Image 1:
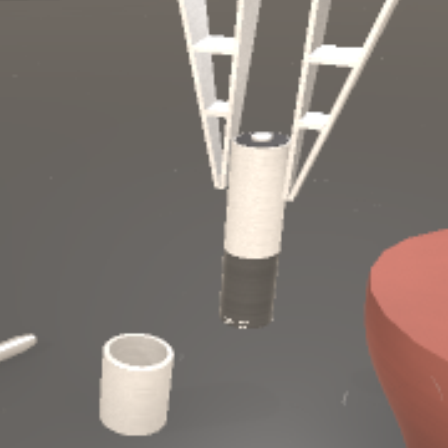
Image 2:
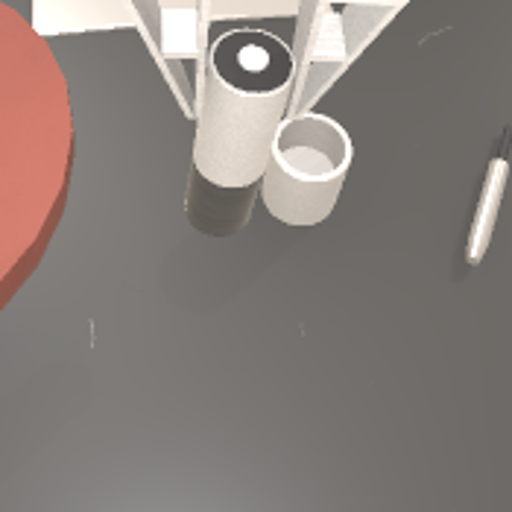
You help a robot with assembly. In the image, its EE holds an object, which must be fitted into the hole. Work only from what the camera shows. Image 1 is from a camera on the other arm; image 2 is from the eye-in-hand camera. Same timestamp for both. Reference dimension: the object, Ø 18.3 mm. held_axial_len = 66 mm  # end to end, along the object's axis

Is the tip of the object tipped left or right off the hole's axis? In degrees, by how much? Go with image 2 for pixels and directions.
left, 3.5 degrees
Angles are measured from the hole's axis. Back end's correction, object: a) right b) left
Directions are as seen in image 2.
b
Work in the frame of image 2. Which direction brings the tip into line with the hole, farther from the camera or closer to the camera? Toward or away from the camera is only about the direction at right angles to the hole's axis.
farther
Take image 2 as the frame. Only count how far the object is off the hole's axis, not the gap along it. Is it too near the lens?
Yes
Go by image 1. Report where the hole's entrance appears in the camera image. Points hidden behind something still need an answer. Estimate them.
x=138, y=350
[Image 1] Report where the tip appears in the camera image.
x=245, y=317
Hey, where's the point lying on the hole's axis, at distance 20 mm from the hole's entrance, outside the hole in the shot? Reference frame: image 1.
x=142, y=301
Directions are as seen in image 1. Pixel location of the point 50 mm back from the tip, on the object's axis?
x=257, y=184
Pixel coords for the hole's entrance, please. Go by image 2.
x=312, y=145
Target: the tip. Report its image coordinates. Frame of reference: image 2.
x=217, y=207
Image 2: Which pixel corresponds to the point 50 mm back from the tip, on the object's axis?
x=243, y=101
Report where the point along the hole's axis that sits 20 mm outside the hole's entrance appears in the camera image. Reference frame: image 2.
x=322, y=107
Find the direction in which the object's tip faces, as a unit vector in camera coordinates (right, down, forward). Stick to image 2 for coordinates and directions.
[-0.06, 0.36, 0.93]
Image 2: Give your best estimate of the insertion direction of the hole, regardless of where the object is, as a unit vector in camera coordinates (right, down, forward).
[0.00, 0.36, 0.93]
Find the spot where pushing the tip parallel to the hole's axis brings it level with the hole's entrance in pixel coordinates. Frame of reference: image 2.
x=215, y=222
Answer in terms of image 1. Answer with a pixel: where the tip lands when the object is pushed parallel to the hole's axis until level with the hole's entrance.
x=242, y=337
